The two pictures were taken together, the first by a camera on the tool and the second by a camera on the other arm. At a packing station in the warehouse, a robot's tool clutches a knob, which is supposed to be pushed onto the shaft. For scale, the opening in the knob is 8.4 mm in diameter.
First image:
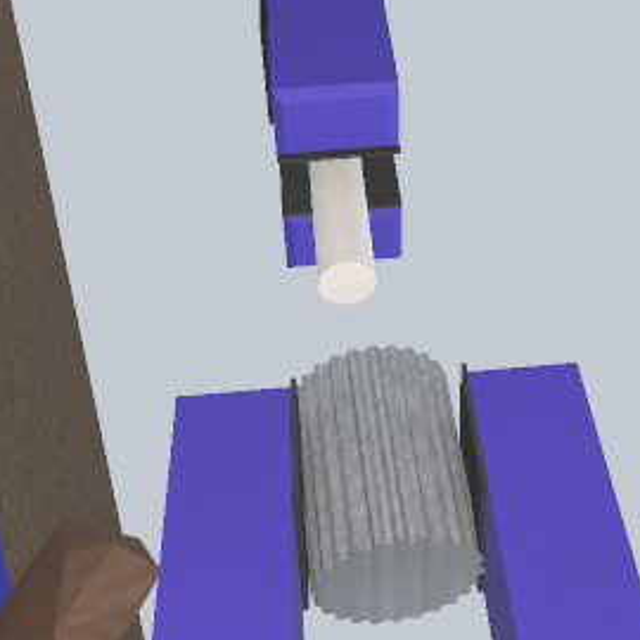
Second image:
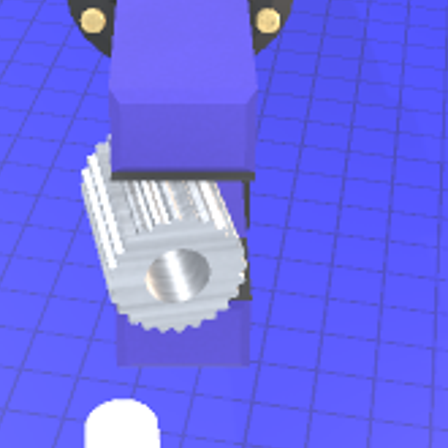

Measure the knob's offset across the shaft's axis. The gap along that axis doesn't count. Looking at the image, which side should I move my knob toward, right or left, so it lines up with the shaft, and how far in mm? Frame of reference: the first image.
Left, 1.5 mm

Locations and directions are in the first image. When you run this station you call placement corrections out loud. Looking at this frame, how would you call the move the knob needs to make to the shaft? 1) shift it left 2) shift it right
1

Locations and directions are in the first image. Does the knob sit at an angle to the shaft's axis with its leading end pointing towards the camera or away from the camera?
Towards
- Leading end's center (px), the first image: (370, 391)
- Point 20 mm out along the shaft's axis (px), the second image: (113, 320)
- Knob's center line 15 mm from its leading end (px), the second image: (155, 210)
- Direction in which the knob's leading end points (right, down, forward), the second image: [0.22, 0.53, -0.82]
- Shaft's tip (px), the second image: (121, 428)
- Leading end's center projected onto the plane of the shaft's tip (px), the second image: (198, 415)
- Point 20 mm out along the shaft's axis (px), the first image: (358, 394)
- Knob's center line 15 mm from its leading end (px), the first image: (387, 508)

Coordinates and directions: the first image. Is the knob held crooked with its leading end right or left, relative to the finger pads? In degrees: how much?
3 degrees left
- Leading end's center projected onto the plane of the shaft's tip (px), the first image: (353, 237)
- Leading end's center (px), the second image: (178, 276)

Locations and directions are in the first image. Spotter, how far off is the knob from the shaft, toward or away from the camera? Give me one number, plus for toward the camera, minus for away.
+8.5 mm

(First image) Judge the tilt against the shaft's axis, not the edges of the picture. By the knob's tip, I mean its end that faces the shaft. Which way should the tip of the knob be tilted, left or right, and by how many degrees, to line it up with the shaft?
Right, 2 degrees

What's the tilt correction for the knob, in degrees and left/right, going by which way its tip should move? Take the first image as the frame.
2° right
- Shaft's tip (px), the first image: (347, 283)
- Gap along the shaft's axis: 27.1 mm
